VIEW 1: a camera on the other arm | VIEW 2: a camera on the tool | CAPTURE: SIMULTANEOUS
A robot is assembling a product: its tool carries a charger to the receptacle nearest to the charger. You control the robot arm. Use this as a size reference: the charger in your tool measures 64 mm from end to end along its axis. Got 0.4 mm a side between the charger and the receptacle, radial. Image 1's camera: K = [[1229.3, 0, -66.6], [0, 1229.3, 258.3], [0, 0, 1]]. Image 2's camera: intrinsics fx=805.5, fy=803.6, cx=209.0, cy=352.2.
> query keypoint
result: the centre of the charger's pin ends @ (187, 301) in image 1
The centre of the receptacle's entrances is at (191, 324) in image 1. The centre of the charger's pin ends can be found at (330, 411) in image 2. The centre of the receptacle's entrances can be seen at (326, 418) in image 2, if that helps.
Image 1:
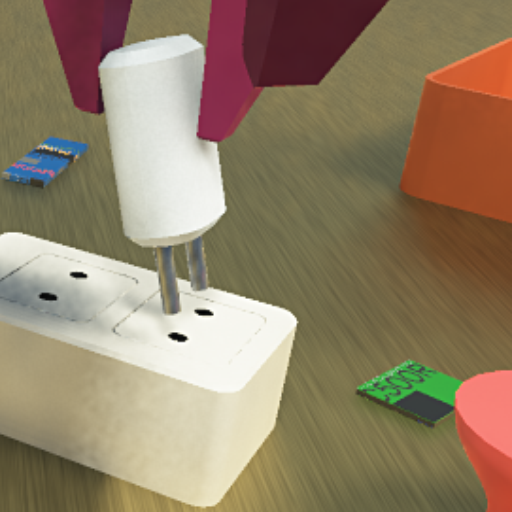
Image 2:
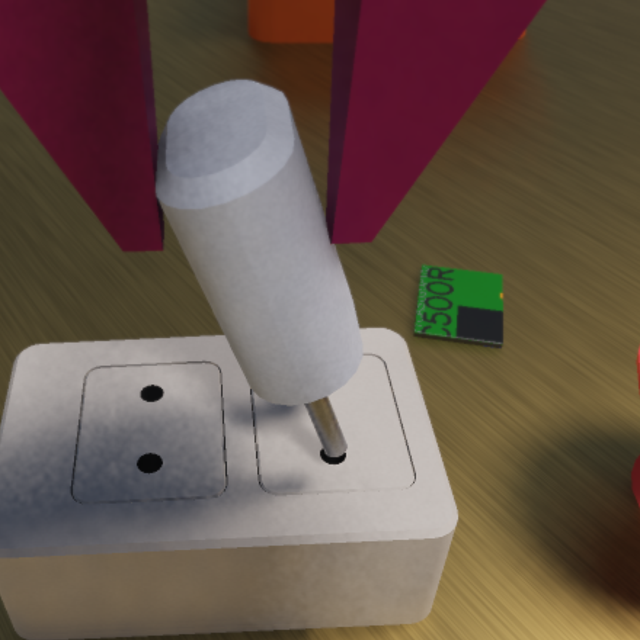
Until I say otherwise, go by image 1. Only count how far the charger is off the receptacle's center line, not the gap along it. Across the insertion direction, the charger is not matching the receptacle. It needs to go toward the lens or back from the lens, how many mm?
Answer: Back from the lens, 5.1 mm.

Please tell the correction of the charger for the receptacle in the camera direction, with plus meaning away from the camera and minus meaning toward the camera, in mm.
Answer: +5.1 mm

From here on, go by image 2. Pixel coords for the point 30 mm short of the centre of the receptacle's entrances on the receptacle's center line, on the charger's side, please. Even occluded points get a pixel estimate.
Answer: (336, 306)

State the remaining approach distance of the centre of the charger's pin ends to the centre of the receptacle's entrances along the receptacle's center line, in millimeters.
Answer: 8.2 mm

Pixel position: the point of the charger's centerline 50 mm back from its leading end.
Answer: (247, 205)

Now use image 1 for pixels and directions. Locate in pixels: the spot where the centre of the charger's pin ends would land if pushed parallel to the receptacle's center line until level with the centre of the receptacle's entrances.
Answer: (181, 331)

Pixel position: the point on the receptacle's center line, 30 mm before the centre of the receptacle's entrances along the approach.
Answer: (211, 214)

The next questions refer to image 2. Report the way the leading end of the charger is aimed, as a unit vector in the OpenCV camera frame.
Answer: [0.35, 0.68, 0.65]

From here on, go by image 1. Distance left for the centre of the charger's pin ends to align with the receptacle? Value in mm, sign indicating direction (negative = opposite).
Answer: -2.0

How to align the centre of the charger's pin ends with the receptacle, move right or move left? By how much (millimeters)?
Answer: right, 2.0 mm

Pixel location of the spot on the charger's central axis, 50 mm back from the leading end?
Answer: (157, 103)

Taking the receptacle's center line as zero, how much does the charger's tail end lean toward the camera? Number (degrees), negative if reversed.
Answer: -5.6

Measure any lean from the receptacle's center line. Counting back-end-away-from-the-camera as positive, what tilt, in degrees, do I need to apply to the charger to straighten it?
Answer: -5.6 degrees

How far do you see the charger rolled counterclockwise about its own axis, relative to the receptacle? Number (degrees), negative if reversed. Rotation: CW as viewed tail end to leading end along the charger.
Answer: -0.9

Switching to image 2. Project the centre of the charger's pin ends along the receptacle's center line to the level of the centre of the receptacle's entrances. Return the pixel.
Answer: (327, 438)

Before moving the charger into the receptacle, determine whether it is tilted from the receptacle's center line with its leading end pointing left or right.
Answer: right

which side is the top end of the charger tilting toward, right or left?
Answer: left
